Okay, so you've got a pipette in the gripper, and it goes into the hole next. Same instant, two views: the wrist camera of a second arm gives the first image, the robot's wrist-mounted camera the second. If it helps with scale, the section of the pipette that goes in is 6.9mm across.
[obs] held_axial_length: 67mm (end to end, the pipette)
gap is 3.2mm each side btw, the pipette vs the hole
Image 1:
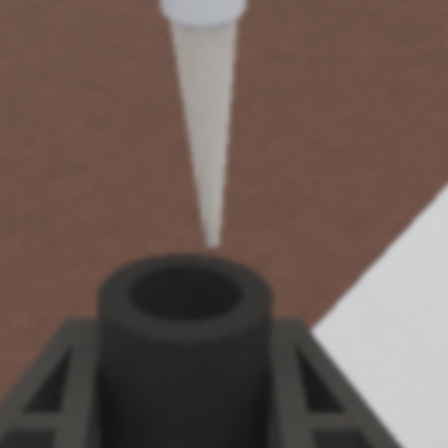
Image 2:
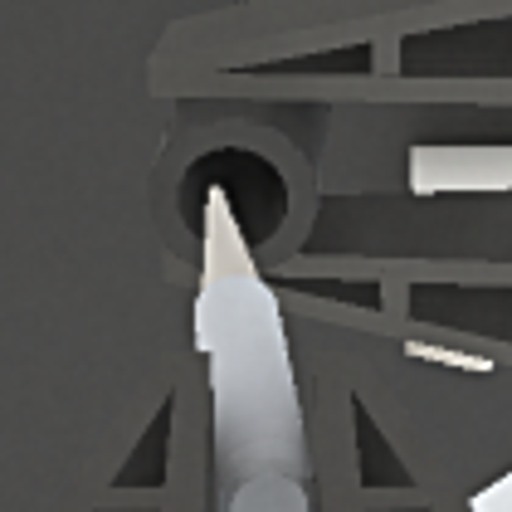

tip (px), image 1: (212, 243)
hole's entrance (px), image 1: (185, 292)
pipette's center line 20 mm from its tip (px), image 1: (206, 92)
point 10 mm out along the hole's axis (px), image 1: (185, 215)
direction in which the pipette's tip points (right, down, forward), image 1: [0.04, 0.80, 0.59]
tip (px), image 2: (215, 193)
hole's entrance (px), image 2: (232, 199)
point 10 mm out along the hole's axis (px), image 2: (225, 231)
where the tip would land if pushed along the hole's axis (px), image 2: (219, 175)
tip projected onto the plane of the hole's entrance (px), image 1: (211, 287)
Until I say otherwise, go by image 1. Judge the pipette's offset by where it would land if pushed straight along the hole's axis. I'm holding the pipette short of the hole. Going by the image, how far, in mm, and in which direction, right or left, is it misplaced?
3 mm, right
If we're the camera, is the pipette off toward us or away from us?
away from us
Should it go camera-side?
Yes.
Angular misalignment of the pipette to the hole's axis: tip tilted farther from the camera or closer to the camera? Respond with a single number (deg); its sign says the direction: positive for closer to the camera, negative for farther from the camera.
-9
